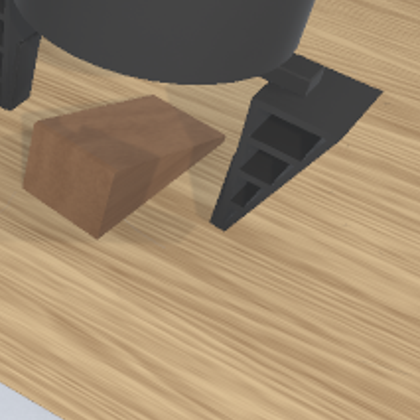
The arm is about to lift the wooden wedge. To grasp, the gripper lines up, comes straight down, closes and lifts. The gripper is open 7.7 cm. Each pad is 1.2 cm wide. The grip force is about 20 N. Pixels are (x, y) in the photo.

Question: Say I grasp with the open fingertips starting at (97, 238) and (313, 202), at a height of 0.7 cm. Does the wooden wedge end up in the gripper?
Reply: No
